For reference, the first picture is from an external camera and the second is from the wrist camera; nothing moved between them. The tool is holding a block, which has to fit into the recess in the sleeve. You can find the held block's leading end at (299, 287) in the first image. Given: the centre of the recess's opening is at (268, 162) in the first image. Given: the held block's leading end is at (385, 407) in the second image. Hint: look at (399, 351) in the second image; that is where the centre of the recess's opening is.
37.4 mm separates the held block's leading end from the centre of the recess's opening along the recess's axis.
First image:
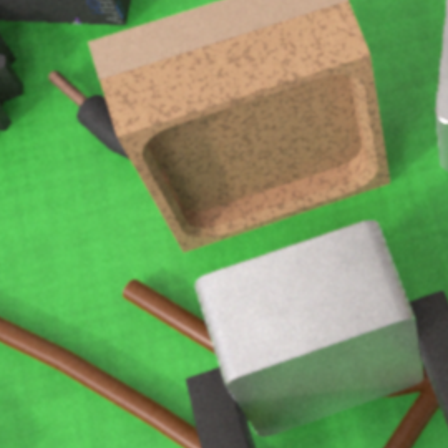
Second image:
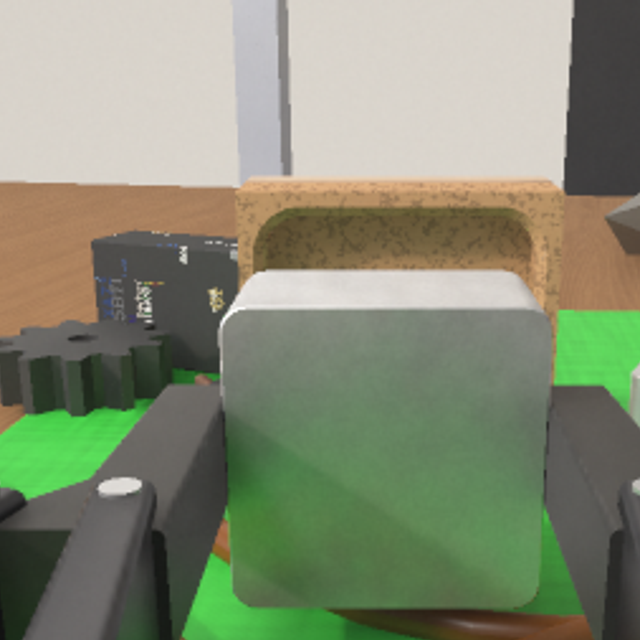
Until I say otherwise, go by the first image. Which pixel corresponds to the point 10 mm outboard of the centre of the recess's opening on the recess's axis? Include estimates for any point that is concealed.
(279, 194)
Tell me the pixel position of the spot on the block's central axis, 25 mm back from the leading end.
(330, 375)
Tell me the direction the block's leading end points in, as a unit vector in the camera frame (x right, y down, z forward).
[-0.34, -0.88, 0.34]
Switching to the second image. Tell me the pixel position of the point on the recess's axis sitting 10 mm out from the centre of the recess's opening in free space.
(400, 365)
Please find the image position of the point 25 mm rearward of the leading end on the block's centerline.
(385, 460)
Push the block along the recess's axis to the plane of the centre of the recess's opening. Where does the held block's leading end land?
(384, 349)
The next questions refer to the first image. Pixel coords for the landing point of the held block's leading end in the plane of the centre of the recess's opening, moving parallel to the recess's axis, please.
(257, 165)
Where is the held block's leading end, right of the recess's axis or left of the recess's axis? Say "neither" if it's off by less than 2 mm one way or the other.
Left
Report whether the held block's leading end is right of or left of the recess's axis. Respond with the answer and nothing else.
Left
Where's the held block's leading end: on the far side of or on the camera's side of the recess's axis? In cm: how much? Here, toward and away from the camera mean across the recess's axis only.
Camera's side, 0.04 cm
